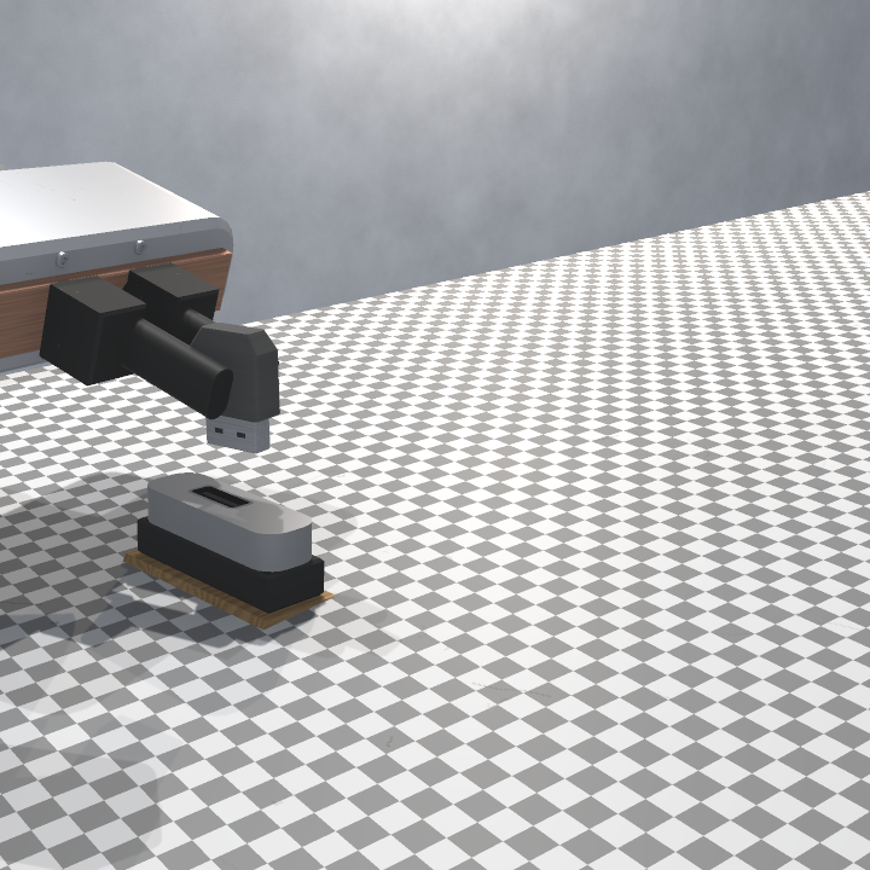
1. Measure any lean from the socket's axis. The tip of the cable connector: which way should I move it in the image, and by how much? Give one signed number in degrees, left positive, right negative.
2.2°
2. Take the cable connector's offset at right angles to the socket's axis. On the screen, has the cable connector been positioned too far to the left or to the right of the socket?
It has been positioned too far to the right.
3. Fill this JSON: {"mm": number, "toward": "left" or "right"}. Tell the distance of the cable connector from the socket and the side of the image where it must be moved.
{"mm": 6.0, "toward": "left"}
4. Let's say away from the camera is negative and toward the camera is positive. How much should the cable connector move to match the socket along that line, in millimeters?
-4.0 mm
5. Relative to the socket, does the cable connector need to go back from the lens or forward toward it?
Back from the lens, 4.0 mm.
